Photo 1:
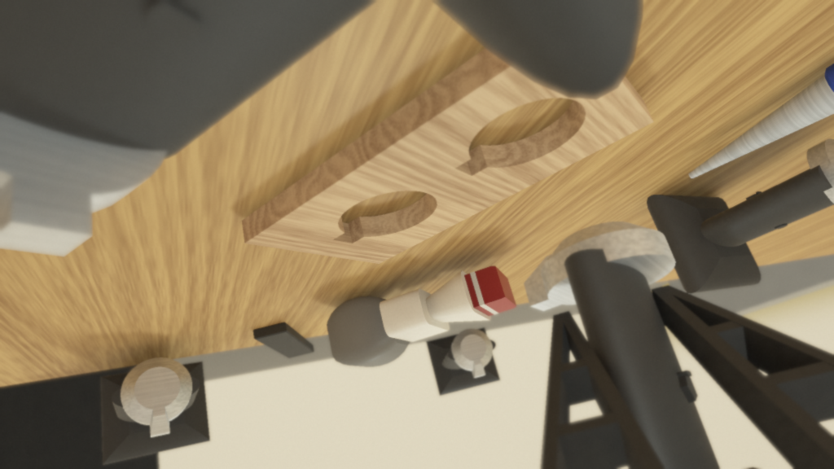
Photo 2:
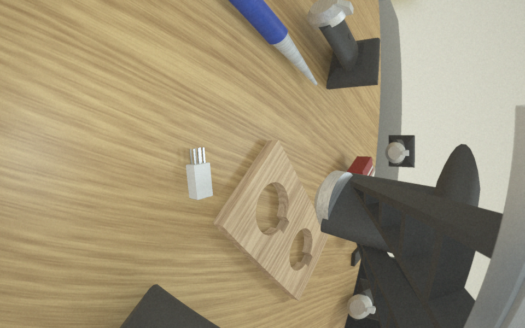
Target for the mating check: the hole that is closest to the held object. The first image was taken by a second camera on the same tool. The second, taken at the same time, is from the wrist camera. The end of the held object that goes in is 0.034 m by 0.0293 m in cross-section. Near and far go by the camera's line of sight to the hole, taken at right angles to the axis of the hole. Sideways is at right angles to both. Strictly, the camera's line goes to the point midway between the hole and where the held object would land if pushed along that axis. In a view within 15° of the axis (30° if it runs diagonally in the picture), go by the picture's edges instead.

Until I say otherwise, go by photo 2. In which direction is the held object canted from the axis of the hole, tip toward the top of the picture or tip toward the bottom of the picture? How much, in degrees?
6° up

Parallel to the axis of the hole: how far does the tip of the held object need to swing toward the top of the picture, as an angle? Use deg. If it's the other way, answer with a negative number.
-6

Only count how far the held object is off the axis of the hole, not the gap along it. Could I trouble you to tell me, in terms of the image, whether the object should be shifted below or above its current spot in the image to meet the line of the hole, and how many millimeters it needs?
Below, 10 mm

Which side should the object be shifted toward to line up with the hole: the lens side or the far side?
the lens side

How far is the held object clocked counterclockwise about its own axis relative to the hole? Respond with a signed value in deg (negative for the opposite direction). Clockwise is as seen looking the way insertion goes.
-1

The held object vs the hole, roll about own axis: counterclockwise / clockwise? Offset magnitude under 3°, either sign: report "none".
none

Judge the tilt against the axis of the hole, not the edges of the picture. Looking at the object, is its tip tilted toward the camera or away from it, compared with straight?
away
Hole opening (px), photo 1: (526, 136)
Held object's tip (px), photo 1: (595, 240)
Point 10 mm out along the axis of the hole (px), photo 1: (539, 170)
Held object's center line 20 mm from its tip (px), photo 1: (622, 318)
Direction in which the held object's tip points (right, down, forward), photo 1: [-0.16, -0.88, 0.45]
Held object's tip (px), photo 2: (324, 197)
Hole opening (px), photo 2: (273, 209)
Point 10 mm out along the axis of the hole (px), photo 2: (288, 211)
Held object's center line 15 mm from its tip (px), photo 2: (350, 203)
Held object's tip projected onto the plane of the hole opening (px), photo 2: (277, 192)
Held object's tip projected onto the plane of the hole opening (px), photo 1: (554, 138)
